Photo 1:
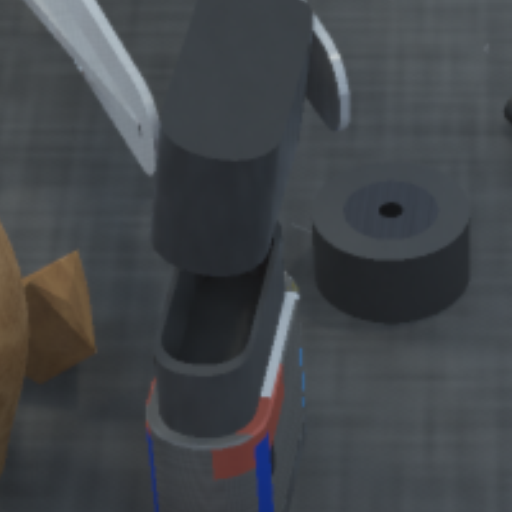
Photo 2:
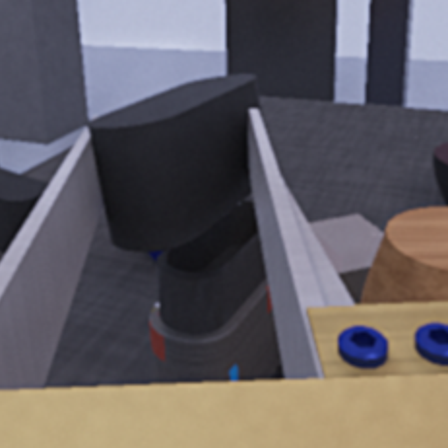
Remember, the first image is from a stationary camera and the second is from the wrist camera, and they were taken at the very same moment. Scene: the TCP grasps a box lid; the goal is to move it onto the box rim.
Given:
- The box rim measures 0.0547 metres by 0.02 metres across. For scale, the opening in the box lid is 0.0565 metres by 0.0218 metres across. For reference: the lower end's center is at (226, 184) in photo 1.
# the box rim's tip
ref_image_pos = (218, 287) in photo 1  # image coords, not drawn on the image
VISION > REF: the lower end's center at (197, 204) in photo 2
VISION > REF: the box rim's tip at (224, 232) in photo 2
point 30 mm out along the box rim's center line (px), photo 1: (209, 168)
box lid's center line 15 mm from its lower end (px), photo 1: (232, 125)
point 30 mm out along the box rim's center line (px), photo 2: (222, 135)
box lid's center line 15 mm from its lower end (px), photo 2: (188, 150)
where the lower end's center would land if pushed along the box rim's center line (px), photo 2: (199, 255)
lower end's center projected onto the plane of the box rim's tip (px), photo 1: (230, 242)
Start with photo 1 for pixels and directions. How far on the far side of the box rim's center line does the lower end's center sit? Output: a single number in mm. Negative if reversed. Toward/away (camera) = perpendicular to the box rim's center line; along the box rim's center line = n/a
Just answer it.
14.4
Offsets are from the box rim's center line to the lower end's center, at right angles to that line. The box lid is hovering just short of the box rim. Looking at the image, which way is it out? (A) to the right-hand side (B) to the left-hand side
A
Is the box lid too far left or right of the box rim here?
right
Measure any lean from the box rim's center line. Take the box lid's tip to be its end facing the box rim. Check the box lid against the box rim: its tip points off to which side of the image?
Left
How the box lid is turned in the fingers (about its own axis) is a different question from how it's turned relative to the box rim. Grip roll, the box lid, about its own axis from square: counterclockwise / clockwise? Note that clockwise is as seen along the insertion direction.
clockwise
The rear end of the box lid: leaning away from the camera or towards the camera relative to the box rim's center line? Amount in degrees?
2° towards
